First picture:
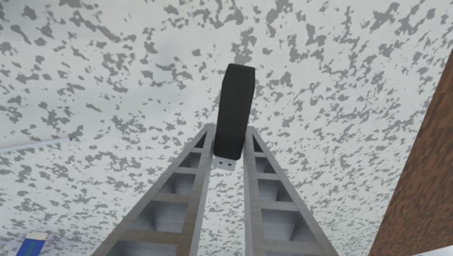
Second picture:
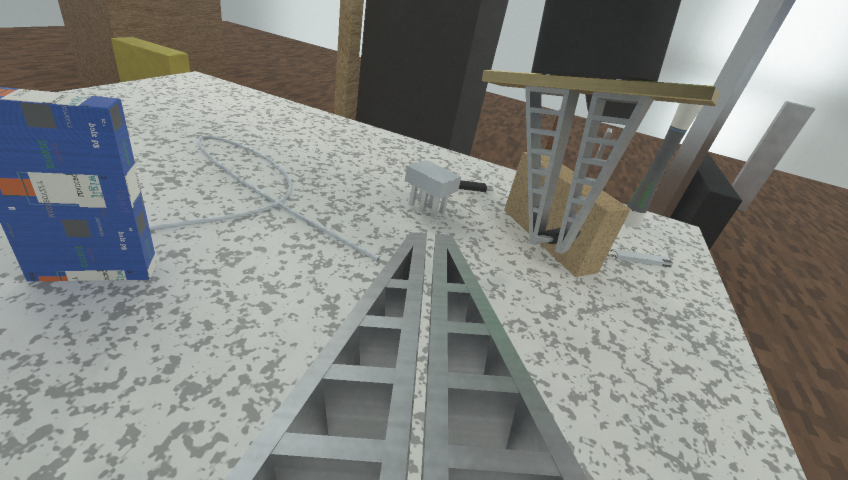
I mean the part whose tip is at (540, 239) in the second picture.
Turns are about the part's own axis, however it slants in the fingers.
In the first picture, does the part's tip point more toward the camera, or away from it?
away

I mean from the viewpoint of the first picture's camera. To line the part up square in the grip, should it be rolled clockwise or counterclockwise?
counterclockwise
